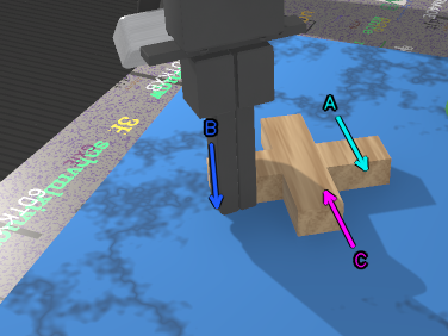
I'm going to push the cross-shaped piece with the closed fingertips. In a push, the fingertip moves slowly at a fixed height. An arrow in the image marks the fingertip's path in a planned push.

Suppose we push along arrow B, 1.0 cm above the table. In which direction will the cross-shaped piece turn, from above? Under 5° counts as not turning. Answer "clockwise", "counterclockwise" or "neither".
counterclockwise

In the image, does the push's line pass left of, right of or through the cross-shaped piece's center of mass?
Left of it

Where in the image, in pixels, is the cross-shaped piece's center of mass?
[299, 171]

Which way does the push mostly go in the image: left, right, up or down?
down

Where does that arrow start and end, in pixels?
From [211, 144] to [216, 206]
